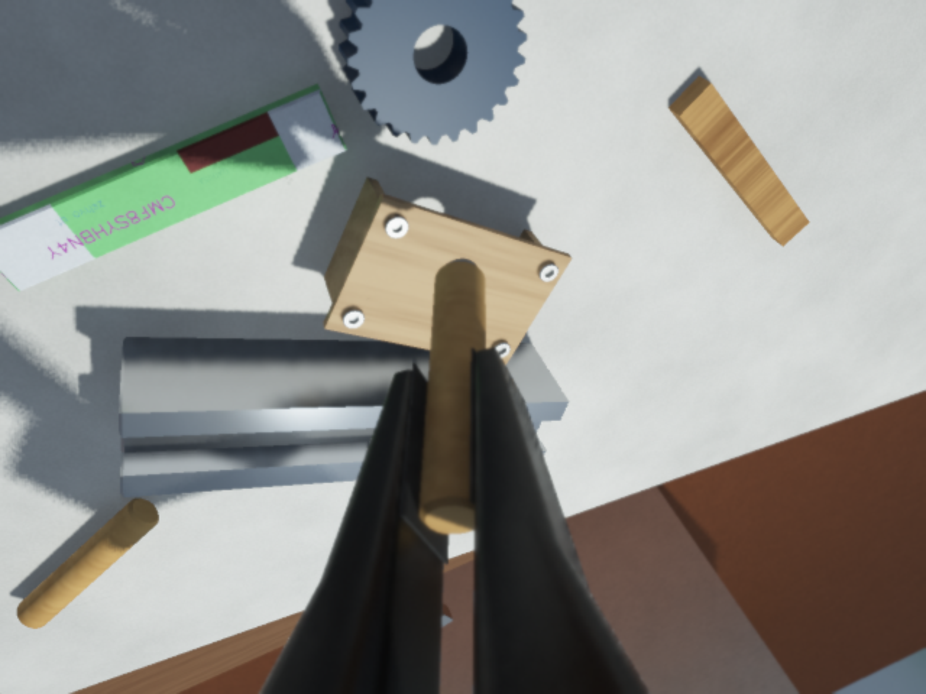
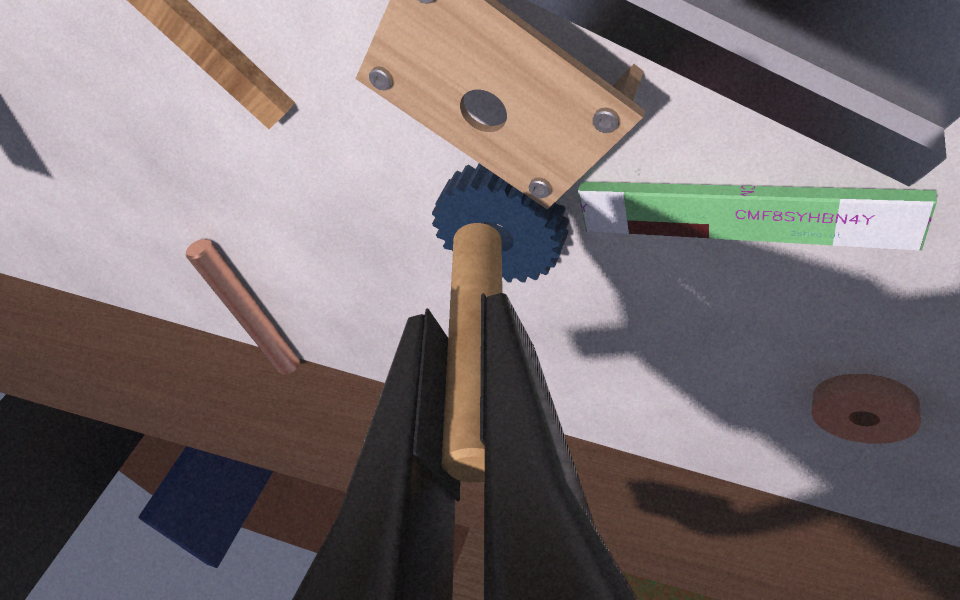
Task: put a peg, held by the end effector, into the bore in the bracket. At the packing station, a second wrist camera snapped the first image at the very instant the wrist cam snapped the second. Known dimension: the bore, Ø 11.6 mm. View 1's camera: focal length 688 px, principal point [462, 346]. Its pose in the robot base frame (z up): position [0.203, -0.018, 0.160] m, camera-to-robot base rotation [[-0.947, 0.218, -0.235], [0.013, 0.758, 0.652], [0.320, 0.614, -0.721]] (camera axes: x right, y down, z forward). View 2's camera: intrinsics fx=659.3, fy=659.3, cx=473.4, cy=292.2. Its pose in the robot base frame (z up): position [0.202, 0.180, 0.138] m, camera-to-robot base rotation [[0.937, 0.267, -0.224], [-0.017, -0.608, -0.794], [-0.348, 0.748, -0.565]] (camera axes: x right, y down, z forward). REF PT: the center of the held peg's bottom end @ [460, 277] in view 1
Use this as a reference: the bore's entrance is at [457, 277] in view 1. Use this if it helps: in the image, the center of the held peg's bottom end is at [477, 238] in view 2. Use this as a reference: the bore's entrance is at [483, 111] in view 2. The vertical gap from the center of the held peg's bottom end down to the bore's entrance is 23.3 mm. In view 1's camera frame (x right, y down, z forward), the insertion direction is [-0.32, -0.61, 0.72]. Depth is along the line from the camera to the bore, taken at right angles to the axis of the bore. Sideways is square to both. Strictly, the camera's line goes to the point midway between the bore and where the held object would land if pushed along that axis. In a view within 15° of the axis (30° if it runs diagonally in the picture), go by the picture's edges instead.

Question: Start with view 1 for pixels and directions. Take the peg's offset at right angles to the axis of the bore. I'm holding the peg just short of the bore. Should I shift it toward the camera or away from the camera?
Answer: I should shift it away from the camera.
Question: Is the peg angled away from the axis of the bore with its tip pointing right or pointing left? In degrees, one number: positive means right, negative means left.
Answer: +20.3
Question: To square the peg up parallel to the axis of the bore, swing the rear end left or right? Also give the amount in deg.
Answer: Right, 20.3 degrees
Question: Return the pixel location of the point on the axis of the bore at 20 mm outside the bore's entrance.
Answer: [484, 323]
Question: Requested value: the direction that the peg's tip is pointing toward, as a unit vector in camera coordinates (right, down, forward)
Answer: [0.01, -0.73, 0.69]
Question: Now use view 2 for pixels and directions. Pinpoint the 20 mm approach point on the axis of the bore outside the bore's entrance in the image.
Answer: [451, 166]
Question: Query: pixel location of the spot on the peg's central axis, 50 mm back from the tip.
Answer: [474, 427]
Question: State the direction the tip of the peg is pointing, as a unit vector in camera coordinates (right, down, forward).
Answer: [0.01, -0.73, 0.69]
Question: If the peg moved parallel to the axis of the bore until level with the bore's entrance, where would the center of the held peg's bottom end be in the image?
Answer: [509, 172]
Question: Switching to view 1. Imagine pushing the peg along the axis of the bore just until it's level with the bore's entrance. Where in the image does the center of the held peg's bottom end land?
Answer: [429, 225]
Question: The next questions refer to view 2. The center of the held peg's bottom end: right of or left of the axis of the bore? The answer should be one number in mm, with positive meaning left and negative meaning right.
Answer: -12.5
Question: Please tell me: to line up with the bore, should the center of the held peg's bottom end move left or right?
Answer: Left
